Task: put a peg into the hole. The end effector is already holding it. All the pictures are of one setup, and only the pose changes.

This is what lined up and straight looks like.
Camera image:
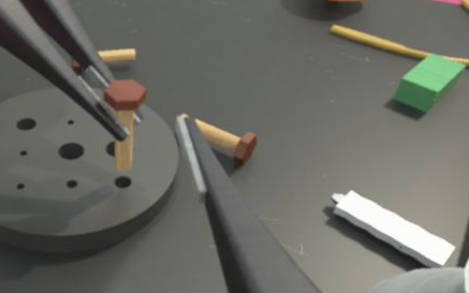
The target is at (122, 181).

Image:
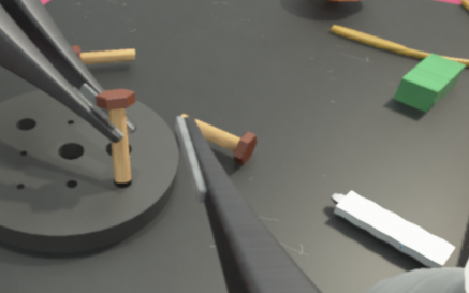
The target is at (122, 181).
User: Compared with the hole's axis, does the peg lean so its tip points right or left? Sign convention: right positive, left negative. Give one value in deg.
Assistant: 6

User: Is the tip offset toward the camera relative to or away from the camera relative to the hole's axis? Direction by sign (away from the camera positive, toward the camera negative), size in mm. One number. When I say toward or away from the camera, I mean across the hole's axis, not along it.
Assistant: 0.0

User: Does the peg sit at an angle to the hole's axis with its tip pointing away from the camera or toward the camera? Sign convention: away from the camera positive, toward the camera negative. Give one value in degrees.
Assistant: -20

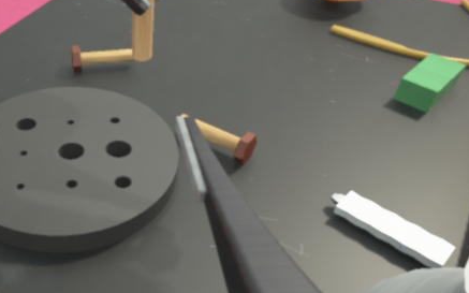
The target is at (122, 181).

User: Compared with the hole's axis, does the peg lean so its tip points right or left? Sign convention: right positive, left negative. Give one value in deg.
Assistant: 1

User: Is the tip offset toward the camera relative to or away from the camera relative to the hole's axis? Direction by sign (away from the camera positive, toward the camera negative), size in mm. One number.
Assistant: 3.6

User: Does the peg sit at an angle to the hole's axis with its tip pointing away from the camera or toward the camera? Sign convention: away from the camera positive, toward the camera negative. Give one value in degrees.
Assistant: 2

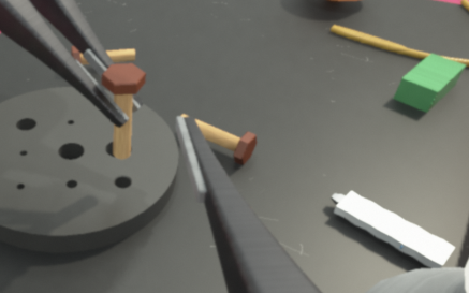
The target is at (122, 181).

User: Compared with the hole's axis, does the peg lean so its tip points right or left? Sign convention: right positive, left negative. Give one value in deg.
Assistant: 0

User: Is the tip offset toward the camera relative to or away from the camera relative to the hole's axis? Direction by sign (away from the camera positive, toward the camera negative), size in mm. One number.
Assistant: -1.5

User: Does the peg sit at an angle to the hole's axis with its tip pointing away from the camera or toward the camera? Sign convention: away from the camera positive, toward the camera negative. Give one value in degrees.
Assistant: 0

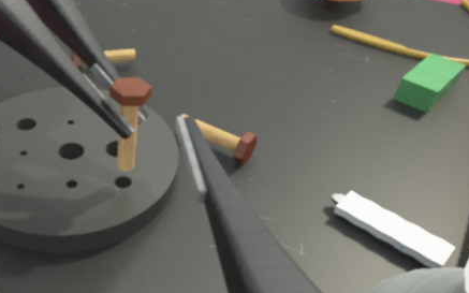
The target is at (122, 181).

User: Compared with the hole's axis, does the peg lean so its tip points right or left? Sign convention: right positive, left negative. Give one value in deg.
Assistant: -2

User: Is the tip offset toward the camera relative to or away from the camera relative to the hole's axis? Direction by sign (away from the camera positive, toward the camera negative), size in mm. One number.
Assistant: -0.6

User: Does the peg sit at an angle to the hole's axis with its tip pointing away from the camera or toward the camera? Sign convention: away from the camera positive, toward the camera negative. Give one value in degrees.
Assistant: -4

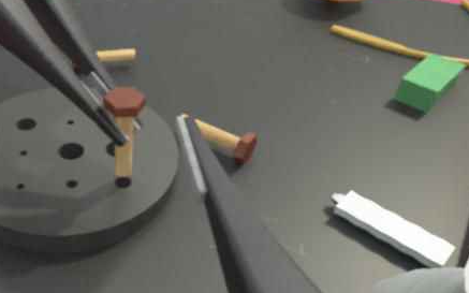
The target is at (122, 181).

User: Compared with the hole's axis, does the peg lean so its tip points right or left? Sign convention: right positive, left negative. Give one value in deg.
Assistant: 0

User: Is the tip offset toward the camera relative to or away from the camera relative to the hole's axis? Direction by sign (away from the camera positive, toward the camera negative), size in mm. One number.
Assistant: 0.0

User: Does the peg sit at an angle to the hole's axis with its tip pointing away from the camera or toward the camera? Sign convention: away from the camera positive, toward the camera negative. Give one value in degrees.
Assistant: 0

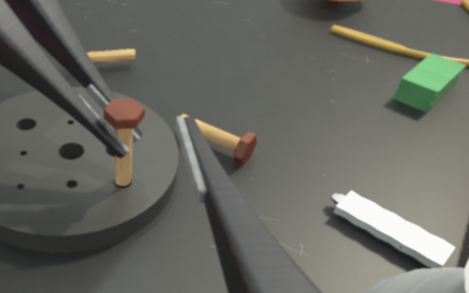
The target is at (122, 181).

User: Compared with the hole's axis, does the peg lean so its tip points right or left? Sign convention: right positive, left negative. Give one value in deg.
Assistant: 0

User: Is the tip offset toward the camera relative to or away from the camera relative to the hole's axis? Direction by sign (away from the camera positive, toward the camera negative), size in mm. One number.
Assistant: 0.0

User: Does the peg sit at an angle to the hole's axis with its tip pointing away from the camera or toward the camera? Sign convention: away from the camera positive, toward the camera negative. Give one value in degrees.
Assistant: 0

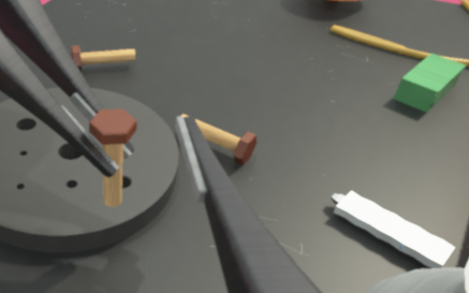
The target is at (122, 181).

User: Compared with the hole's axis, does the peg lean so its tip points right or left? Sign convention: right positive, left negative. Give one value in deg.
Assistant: 0

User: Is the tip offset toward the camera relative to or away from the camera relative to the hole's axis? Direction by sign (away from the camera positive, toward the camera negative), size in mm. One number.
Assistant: -27.2

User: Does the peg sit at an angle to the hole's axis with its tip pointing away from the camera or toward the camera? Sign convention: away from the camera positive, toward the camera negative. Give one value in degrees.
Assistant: 0
